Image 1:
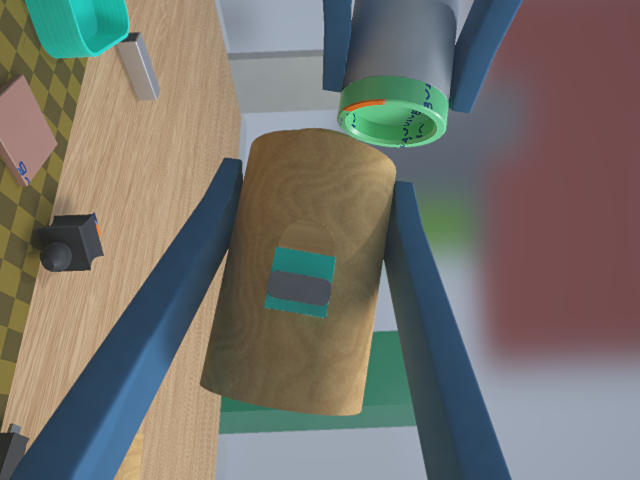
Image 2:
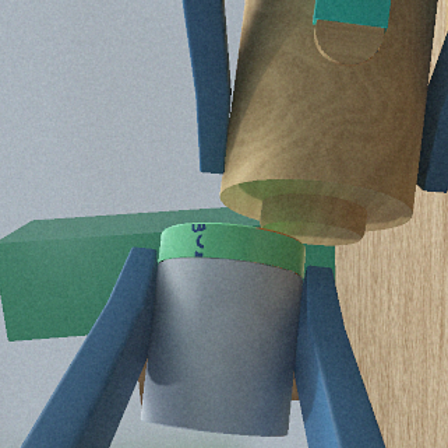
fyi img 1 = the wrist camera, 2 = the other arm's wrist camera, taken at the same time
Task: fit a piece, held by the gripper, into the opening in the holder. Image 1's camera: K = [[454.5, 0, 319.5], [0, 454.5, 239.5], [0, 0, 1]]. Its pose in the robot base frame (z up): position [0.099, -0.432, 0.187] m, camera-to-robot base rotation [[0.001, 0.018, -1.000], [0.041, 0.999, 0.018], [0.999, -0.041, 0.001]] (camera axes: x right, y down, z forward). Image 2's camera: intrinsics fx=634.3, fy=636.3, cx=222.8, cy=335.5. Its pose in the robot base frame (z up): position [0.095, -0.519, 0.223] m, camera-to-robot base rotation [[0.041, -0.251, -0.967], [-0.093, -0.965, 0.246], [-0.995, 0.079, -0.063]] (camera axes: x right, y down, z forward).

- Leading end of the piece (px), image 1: (326, 145)
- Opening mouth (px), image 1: (390, 126)
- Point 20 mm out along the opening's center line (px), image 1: (382, 189)
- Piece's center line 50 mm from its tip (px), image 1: (298, 300)
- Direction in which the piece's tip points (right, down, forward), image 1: [0.17, -0.97, 0.20]
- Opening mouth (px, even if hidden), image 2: (233, 241)
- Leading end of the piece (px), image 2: (311, 234)
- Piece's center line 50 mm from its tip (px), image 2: (336, 32)
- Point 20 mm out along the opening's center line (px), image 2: (242, 156)
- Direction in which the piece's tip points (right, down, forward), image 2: [-0.13, 0.99, -0.04]
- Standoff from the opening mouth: 5.8 mm
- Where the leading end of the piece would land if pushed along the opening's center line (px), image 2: (308, 257)
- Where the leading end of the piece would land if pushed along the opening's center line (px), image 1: (328, 128)

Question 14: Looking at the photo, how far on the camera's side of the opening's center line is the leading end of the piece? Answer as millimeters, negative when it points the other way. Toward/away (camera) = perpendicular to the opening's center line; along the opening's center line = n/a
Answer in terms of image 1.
-7.3

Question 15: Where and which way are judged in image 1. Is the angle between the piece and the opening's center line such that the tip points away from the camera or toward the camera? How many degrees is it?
Away, 2°

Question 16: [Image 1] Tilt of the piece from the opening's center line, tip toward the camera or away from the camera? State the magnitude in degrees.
Away, 2°

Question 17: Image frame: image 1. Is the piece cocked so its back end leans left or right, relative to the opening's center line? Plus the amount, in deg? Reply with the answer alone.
Left, 1°

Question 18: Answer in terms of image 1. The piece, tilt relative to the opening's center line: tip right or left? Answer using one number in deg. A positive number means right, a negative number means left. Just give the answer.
+1

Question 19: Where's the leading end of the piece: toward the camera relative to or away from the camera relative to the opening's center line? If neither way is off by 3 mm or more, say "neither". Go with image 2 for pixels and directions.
Away
